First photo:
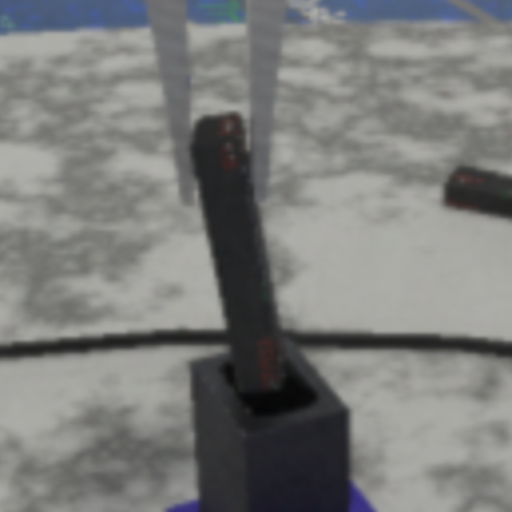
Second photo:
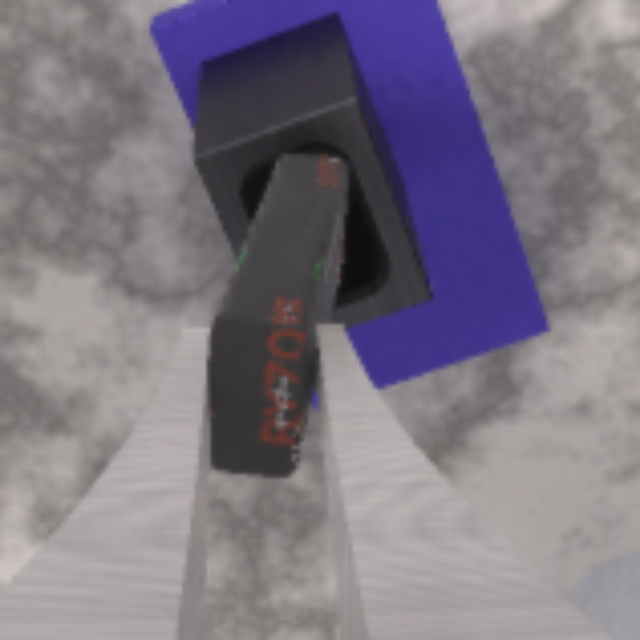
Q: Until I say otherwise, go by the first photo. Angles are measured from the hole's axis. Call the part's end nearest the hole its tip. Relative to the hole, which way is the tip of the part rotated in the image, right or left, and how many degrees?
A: Right, 8 degrees
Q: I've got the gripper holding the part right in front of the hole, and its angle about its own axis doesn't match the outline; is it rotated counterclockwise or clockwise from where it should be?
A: It's rotated 24° clockwise from where it should be.
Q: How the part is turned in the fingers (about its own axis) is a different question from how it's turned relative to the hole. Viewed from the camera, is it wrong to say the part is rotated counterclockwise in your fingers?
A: Yes
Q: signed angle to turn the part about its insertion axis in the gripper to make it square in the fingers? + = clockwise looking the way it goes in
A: -5°
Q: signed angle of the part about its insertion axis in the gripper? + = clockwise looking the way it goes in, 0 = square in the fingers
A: +5°
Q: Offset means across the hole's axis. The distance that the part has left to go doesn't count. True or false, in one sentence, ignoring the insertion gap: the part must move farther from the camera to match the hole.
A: False, it must not move farther from the camera.
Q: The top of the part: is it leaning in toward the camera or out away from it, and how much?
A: Out away from the camera, 3 degrees
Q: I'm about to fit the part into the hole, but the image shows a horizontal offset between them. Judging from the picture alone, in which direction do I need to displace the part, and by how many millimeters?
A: Right, 1.0 mm.
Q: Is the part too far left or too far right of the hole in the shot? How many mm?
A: Left, 1.0 mm
